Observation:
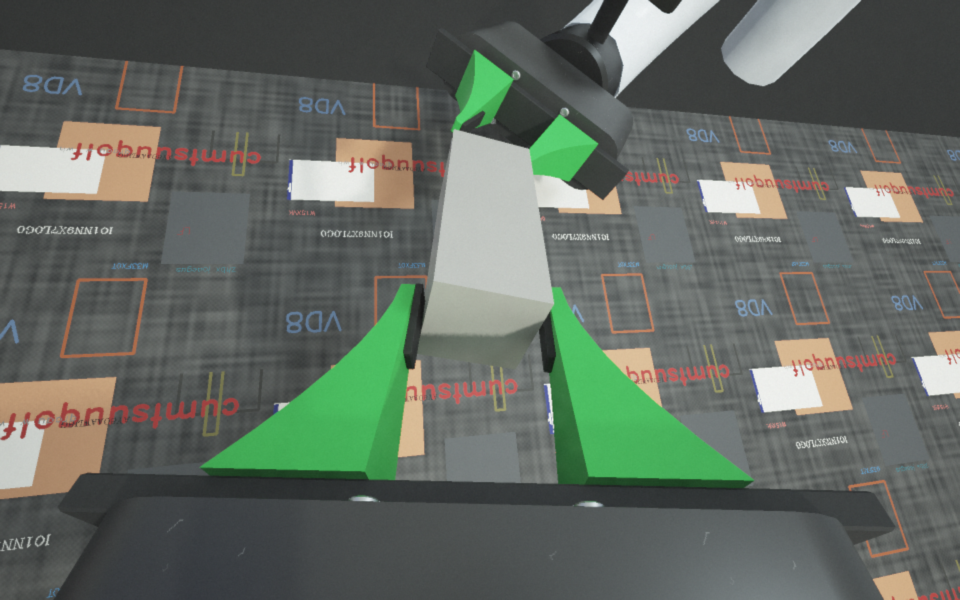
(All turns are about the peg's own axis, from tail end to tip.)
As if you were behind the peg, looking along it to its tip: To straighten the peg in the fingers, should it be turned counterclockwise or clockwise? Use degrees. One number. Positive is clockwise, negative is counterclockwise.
-14
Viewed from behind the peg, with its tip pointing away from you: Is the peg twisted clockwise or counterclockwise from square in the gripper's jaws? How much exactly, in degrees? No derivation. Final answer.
Clockwise, 14°
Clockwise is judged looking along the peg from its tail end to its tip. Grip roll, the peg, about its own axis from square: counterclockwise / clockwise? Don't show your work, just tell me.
Clockwise
